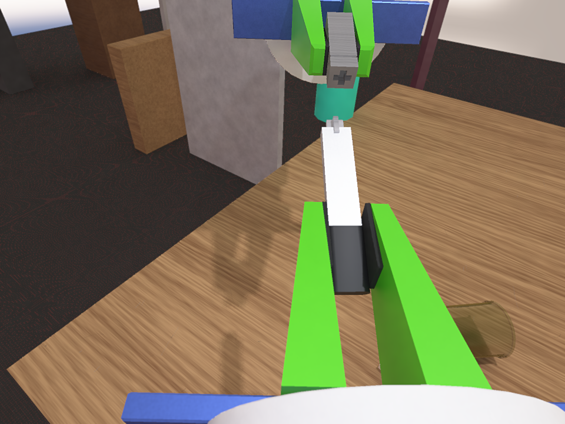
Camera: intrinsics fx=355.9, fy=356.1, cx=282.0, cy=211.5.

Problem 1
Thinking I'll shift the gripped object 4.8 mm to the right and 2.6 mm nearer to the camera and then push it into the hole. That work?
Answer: Not yet. Swing the gripped object's rear end 3.7° nearer to the camera, pivoting on its tip. Then make that move, and slide it straight in.
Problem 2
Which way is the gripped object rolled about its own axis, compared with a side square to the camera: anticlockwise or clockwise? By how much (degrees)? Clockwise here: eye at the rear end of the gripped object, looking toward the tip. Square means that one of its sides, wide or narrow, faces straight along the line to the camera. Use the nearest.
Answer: 12.1° clockwise
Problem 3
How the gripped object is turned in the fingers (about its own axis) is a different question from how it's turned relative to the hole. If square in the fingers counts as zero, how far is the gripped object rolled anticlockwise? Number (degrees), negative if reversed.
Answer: -0.1
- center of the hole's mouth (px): (342, 77)
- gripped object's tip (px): (334, 121)
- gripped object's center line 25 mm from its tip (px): (338, 170)
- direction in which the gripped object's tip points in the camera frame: [-0.01, -0.91, 0.42]
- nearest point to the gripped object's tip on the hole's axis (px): (345, 115)
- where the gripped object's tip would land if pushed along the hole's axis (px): (331, 83)
